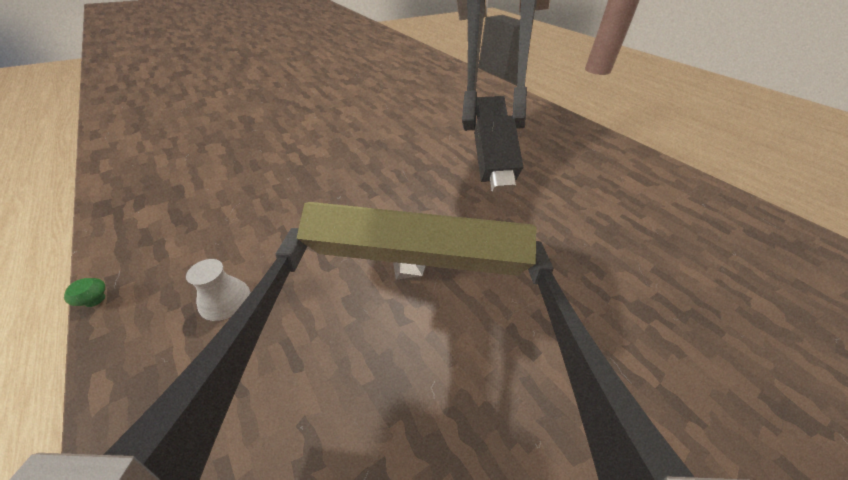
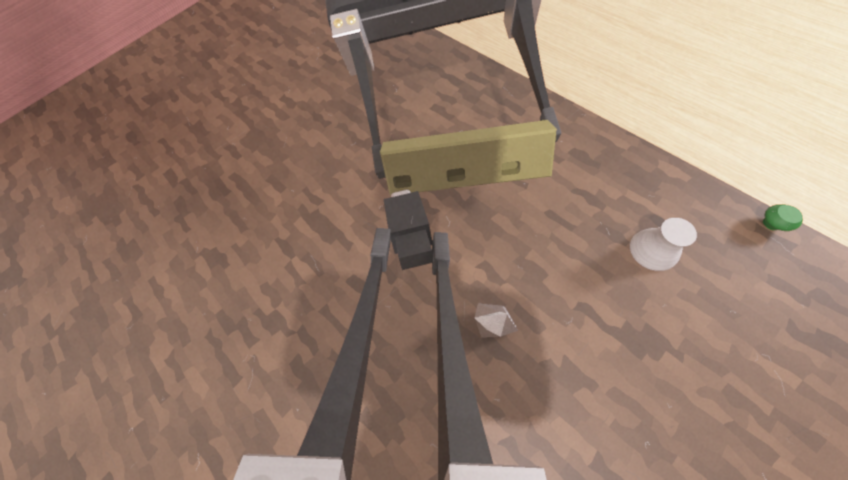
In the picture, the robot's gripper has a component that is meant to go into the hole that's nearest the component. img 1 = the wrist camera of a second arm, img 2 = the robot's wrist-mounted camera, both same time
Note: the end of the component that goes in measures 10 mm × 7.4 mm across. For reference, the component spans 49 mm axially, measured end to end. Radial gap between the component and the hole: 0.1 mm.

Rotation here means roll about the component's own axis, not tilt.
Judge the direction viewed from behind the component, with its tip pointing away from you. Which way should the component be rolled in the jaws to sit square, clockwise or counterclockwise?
clockwise
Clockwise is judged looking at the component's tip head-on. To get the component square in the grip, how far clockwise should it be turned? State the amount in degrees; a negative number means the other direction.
-14
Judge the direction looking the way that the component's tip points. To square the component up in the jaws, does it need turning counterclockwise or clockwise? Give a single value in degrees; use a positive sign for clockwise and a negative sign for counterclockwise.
14
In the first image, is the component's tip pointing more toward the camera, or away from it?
toward
